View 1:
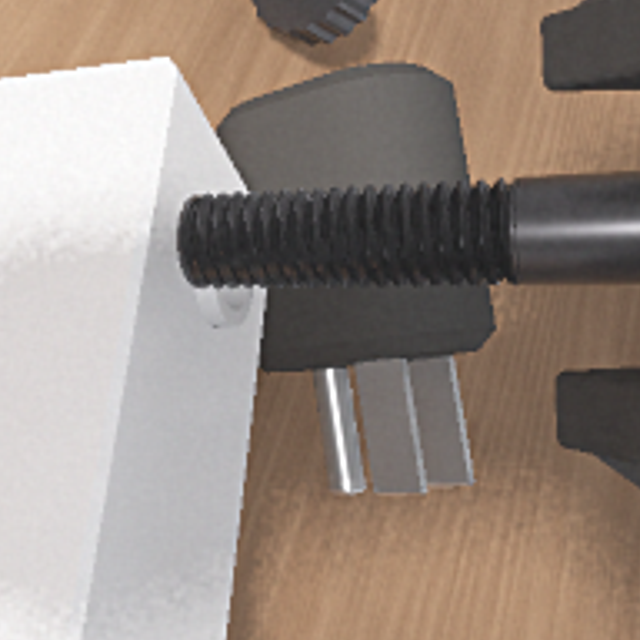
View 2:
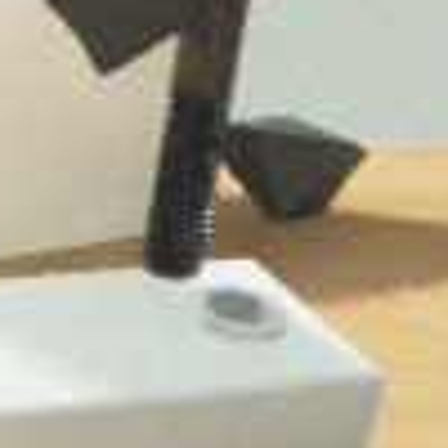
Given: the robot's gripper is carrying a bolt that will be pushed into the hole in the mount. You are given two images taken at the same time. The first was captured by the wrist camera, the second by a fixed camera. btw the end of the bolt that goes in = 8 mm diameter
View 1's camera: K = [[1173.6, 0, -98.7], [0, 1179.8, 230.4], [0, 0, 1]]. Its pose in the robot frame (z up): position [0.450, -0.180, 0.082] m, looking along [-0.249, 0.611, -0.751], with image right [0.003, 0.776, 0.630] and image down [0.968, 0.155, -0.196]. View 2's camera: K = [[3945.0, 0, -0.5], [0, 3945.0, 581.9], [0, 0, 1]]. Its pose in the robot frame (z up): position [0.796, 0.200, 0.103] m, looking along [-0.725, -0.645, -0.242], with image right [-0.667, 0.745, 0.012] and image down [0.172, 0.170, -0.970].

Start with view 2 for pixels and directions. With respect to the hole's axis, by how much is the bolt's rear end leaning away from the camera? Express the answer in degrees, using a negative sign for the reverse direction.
+0.1
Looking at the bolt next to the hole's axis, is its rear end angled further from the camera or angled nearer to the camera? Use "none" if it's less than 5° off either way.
none
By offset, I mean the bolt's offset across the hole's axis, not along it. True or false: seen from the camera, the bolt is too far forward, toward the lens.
False
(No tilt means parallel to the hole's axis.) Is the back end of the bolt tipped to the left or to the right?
left
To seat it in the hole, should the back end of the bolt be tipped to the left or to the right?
right
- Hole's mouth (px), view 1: [234, 260]
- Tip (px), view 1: [193, 241]
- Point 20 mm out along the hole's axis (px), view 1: [476, 252]
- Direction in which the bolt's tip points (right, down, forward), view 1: [-0.81, 0.03, 0.58]
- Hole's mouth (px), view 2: [240, 306]
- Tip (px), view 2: [170, 268]
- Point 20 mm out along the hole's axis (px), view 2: [273, 156]
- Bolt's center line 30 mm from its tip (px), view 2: [210, 39]
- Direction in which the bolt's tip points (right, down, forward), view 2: [-0.14, 0.86, 0.49]
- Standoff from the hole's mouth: 0.3 mm
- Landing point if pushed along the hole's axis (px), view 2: [169, 270]
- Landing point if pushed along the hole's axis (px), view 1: [190, 241]
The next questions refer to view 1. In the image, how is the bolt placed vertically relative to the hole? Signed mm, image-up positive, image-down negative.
+1.7 mm
